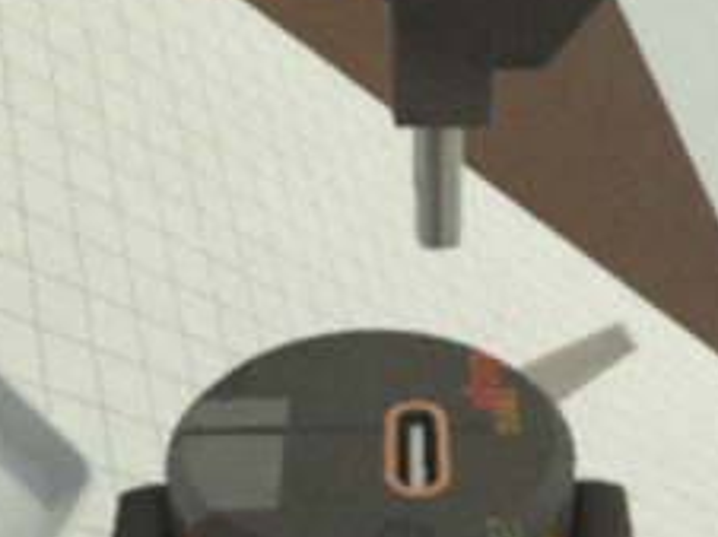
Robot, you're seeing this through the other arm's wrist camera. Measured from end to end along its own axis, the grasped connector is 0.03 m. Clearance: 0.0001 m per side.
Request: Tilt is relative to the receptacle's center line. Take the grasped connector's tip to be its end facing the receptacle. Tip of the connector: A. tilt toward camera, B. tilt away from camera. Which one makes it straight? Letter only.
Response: B
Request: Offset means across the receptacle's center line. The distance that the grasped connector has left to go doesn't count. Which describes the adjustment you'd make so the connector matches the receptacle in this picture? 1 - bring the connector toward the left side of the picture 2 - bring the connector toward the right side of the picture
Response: 1
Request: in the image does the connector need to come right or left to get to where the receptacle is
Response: left
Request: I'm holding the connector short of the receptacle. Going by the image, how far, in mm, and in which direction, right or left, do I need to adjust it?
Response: 1.2 mm, left
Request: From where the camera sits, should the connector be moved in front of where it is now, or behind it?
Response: in front
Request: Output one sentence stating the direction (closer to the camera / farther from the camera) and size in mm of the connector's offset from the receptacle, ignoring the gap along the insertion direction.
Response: The connector is 1.2 mm farther from the camera.
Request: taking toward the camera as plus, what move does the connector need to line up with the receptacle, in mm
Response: +1.2 mm
